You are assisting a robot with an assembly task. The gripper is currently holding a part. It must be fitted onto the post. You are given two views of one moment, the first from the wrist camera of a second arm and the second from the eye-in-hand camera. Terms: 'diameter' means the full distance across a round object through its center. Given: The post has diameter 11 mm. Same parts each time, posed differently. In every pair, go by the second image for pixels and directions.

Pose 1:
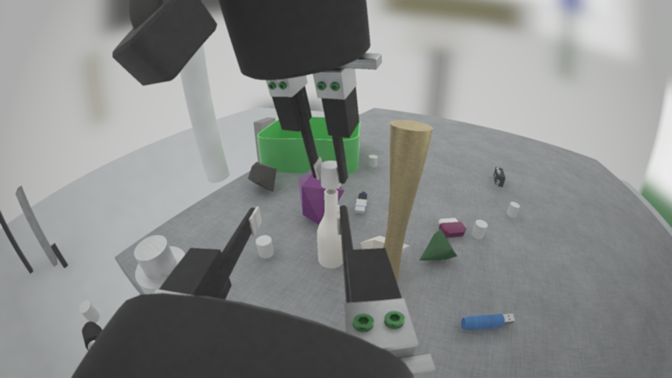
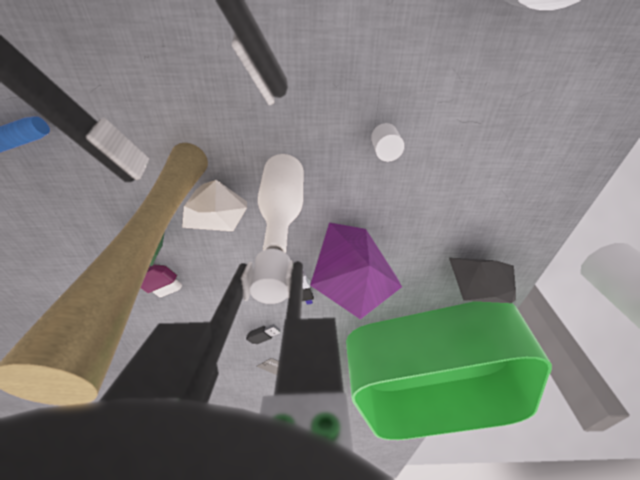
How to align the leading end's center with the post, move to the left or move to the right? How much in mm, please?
0 mm
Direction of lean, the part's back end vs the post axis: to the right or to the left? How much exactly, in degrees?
0 degrees
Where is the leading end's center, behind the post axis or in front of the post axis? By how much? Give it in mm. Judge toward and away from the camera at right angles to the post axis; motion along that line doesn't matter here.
0 mm
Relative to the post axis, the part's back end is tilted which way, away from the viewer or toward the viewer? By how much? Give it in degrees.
0 degrees
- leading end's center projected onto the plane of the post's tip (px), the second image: (274, 252)

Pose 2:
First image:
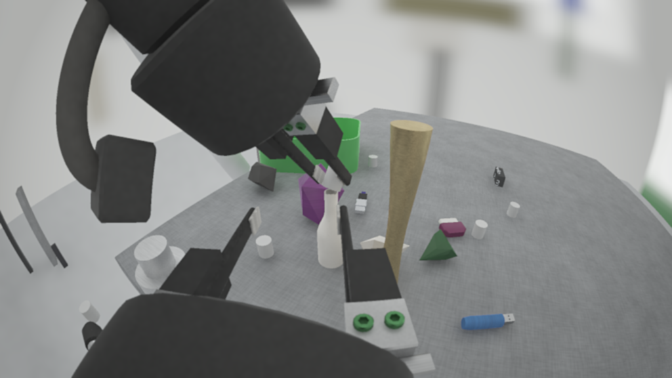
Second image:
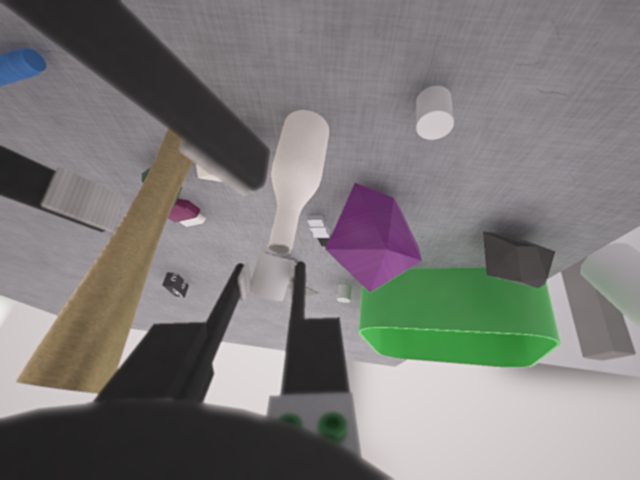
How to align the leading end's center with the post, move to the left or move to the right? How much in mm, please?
0 mm
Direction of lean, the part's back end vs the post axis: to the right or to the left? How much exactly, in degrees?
left, 5 degrees
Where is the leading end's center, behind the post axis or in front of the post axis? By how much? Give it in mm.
0 mm
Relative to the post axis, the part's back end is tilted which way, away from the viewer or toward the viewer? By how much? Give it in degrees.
away, 27 degrees
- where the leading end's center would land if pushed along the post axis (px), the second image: (279, 248)

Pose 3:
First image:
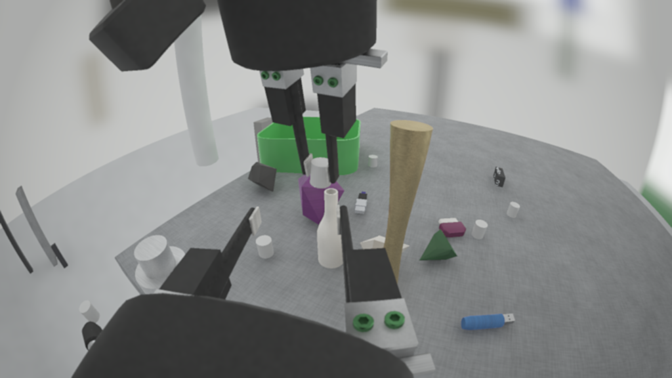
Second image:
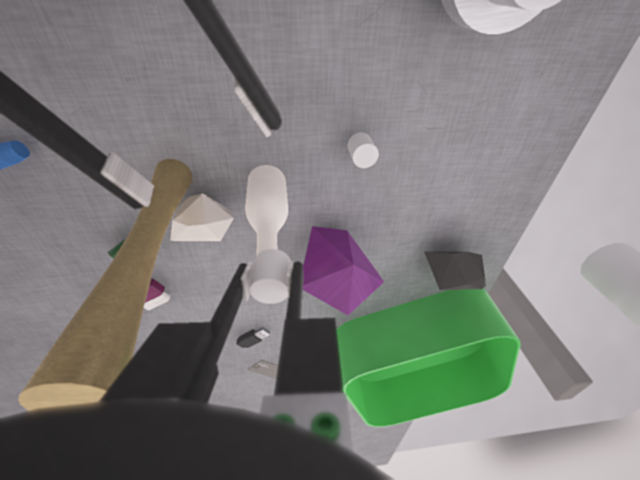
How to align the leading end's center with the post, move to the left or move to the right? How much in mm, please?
left, 3 mm
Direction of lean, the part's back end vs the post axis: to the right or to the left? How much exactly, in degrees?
left, 6 degrees
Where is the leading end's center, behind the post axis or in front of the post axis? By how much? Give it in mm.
in front, 11 mm
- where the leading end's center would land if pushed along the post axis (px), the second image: (272, 244)

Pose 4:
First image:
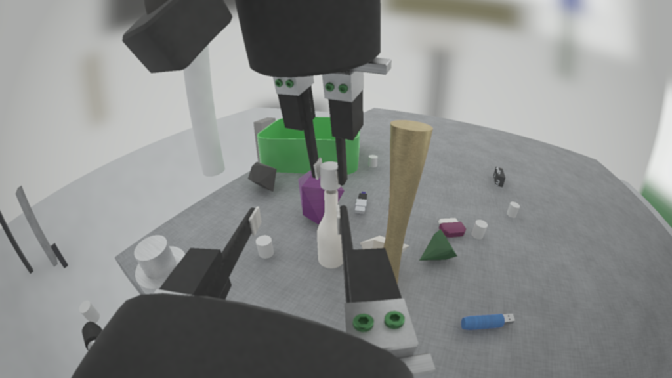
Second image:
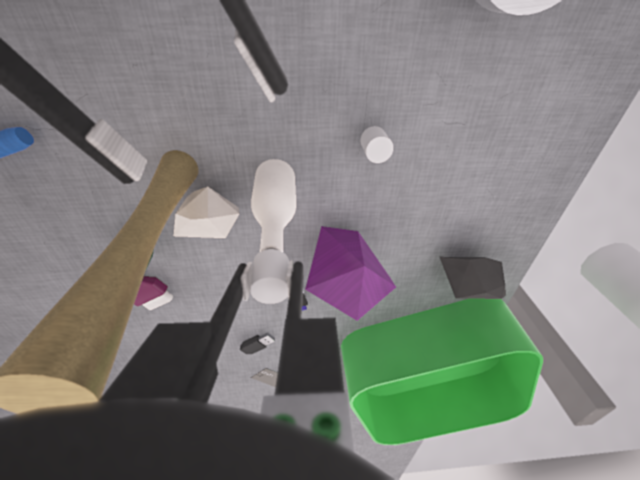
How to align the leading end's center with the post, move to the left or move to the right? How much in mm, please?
0 mm
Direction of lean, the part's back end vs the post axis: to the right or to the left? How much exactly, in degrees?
0 degrees
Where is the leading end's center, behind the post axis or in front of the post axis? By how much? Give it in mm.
0 mm
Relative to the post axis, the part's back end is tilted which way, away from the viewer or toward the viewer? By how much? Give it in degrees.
0 degrees
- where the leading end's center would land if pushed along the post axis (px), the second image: (271, 254)
